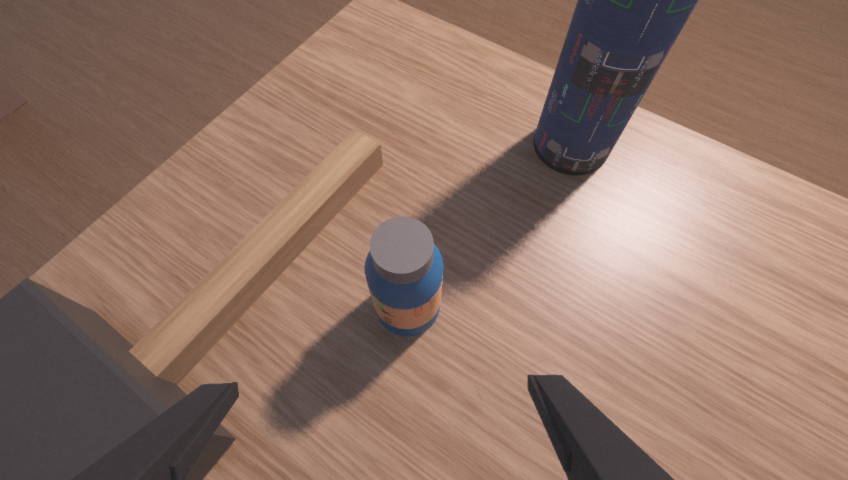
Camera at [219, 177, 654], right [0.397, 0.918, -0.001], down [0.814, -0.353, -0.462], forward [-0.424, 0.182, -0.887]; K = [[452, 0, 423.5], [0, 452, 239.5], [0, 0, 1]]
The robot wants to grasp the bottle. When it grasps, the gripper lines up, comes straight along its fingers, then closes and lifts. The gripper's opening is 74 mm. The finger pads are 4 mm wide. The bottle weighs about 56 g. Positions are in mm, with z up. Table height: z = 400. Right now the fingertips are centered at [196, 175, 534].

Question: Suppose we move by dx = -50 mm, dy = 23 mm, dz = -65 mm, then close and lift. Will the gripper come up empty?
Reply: Yes.

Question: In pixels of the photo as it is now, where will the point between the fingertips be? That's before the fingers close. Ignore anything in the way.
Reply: [403, 282]

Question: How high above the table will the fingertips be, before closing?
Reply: 69 mm

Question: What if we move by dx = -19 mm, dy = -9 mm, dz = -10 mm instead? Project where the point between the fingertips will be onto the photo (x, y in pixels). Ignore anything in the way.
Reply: [333, 340]

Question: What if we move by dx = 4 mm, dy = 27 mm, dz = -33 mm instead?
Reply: [472, 378]

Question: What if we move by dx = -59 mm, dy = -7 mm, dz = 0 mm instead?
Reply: [292, 213]

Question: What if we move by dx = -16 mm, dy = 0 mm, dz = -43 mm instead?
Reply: [377, 363]

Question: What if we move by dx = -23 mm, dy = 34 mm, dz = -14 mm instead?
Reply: [461, 279]

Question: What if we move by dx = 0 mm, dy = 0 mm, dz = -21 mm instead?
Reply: [389, 397]

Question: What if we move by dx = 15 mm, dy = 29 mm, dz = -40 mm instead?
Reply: [490, 415]

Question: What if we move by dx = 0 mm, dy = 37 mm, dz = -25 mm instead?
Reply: [498, 351]
